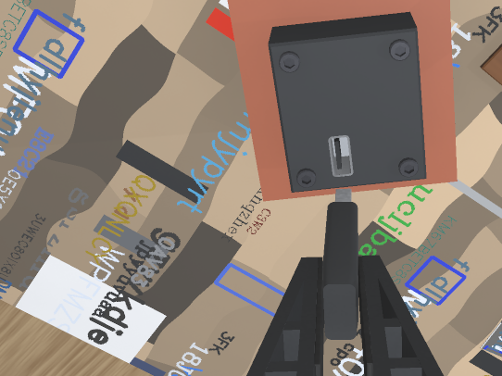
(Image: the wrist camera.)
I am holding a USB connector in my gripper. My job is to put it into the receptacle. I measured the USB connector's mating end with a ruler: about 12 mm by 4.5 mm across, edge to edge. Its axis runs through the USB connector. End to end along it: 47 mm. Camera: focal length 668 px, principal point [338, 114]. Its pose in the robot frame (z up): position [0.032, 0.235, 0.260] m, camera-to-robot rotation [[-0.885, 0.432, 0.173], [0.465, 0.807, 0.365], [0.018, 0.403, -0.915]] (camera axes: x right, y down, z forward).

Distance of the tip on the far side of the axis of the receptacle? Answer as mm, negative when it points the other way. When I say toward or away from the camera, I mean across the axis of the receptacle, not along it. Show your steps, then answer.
Tip at [344, 206], receptacle at [340, 156]
Gap along the axis ≈ 14.9 mm
Pushed straight in, it lands at [342, 181]
Its miss has a component of 24.8 px further from the camera
Scale that way ≈ 2.87 px/mm
Offset = 24.8 / 2.87 = 8.6 mm
So: +8.6

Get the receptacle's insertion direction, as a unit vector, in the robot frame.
[0.00, 0.00, -1.00]

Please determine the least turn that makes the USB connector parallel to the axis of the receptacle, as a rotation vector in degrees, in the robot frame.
[-2, -2, 0]

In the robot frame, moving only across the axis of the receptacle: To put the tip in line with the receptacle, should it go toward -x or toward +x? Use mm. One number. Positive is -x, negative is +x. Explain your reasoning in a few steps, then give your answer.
Move to the right ≈ -0.2 mm, along [-0.90, 0.43, 0.00]
Move further from the camera ≈ -8.7 mm, along [0.43, 0.90, 0.00]
x: -0.2 × -0.9 + -8.7 × 0.43 = -3.6 mm
So: +3.6

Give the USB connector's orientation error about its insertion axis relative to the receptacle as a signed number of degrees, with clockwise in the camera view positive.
5°

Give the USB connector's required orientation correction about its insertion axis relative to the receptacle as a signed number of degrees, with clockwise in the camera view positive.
-5°

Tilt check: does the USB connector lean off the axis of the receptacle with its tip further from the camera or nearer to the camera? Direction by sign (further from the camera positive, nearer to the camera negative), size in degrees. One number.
+2

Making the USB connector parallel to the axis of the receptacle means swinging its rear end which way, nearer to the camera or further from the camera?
further

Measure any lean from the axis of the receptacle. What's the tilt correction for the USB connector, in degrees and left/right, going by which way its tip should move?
2° left

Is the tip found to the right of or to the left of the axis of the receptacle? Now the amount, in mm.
right, 0.2 mm
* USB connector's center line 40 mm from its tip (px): [340, 293]
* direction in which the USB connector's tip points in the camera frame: [0.03, -0.38, 0.92]
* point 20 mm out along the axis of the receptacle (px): [342, 189]
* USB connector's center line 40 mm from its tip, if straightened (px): [348, 296]
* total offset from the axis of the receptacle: 8.7 mm
